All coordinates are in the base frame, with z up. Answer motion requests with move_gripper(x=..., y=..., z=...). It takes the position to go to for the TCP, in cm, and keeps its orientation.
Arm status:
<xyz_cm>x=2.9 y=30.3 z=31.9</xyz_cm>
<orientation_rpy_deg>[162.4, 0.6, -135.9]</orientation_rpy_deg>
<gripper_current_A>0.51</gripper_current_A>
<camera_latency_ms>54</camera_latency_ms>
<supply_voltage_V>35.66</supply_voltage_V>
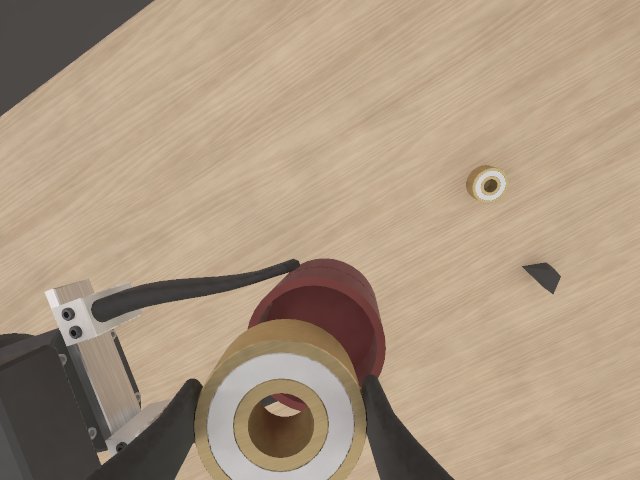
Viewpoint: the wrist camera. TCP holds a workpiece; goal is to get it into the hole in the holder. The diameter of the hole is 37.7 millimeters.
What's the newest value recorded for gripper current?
0.51 A
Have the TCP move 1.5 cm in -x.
move_gripper(x=1.4, y=30.3, z=31.9)
